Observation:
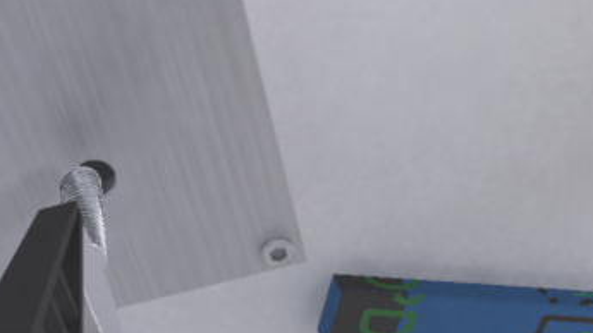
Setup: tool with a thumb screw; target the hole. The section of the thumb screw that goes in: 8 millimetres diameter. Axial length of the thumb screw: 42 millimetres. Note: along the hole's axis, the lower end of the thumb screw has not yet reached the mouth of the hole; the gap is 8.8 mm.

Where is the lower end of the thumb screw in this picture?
[80, 183]
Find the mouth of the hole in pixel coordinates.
[94, 179]
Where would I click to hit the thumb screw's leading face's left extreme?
[60, 183]
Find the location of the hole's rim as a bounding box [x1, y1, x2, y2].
[73, 161, 115, 197]
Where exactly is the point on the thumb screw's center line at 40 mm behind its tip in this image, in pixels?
[86, 326]
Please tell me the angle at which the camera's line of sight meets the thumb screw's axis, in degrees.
32.8°
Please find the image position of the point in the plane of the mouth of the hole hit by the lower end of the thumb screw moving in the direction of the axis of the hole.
[81, 160]
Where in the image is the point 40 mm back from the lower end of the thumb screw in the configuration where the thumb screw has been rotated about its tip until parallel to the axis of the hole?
[76, 321]
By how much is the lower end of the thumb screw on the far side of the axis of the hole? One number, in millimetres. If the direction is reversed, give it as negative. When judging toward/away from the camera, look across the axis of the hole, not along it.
-4.4
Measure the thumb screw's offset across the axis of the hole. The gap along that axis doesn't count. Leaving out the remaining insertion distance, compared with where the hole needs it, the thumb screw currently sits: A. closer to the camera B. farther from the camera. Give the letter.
A
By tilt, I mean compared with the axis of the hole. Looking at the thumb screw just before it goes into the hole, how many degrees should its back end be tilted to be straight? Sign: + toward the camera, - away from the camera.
+1.6°
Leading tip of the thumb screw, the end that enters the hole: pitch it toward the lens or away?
Away
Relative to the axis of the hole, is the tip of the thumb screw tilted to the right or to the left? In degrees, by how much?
left, 2.3°
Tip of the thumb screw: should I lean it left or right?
Right.
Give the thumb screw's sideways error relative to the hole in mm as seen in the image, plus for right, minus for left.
-2.7 mm
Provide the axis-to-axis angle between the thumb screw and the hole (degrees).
2.8°
